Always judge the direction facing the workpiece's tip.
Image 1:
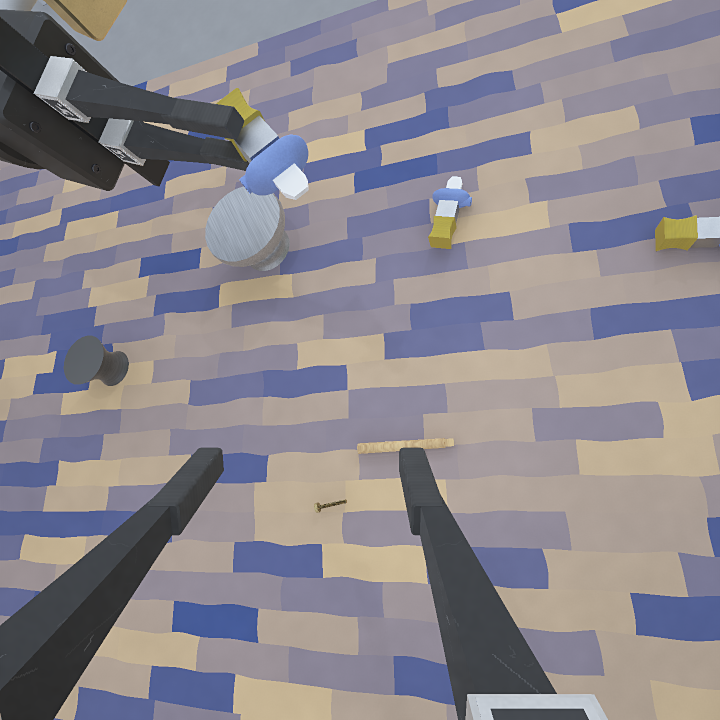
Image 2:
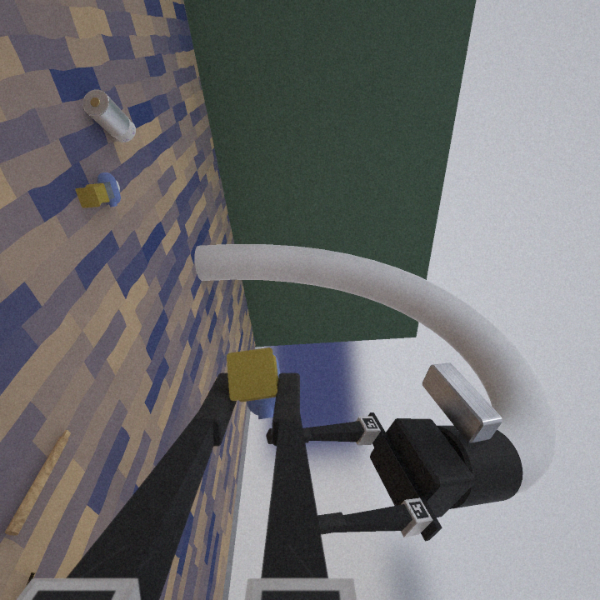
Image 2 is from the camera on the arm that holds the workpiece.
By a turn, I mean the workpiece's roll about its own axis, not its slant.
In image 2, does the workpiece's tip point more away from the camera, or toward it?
away
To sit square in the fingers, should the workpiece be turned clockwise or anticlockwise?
anticlockwise
